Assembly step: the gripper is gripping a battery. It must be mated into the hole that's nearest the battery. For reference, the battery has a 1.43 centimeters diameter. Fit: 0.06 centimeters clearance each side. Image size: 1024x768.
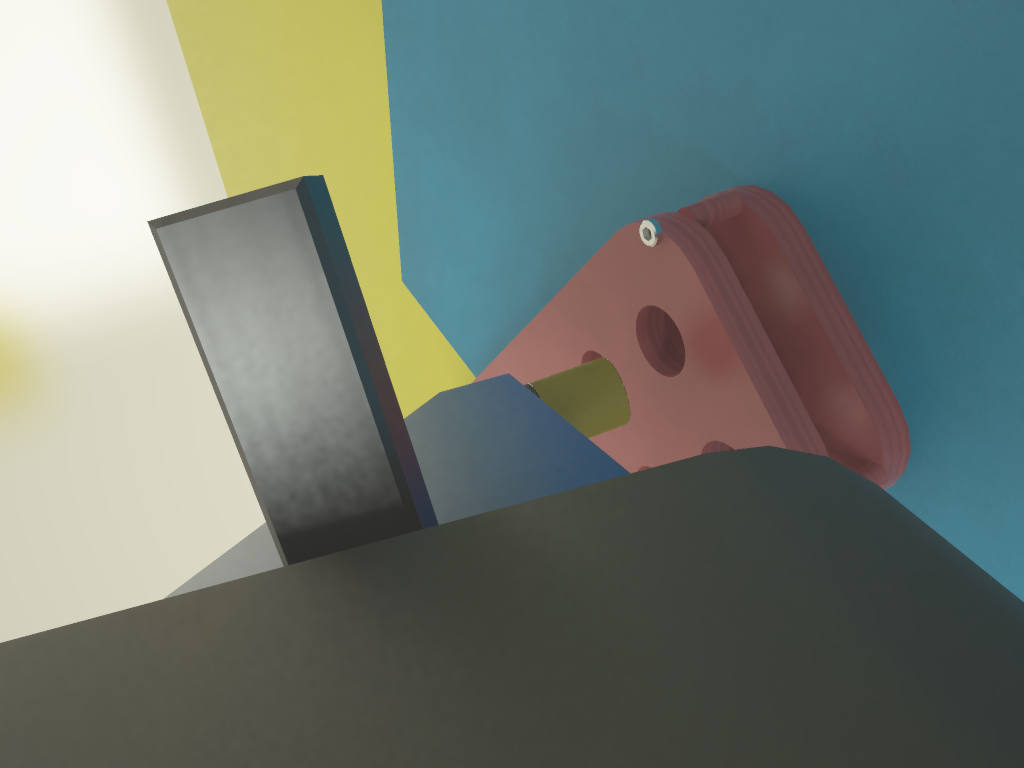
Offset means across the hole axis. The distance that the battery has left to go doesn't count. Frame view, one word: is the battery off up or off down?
down
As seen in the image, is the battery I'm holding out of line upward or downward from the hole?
downward
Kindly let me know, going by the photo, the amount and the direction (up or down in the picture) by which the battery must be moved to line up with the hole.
Up, 5.5 mm
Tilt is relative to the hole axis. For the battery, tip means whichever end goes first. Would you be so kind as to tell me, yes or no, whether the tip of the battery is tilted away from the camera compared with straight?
No
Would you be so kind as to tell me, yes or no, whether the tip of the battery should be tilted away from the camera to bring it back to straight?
Yes
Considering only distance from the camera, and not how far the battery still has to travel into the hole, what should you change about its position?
Move it closer to the camera
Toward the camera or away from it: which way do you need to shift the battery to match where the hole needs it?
Toward
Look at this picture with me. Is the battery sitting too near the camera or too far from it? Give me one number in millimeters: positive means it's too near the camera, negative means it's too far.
-2.4 mm
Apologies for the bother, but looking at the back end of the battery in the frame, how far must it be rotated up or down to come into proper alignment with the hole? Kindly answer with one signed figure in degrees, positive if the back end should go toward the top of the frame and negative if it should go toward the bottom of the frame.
-4°
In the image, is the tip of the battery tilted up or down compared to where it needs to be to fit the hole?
down
